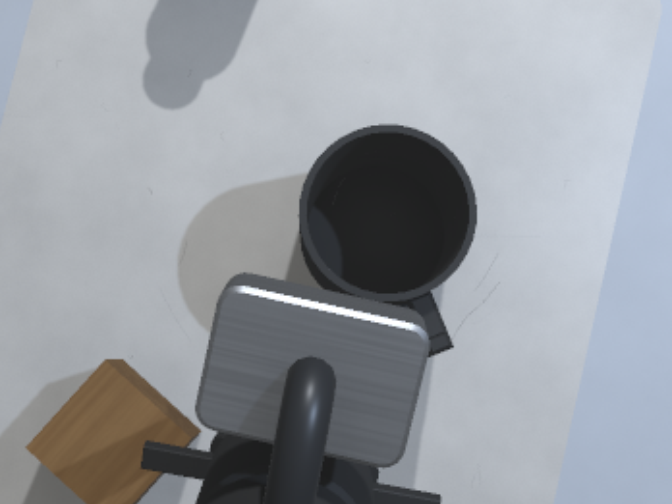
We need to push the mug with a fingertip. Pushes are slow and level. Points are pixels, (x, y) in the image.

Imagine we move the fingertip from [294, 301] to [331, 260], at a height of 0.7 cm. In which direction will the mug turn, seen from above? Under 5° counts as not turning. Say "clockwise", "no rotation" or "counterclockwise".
clockwise
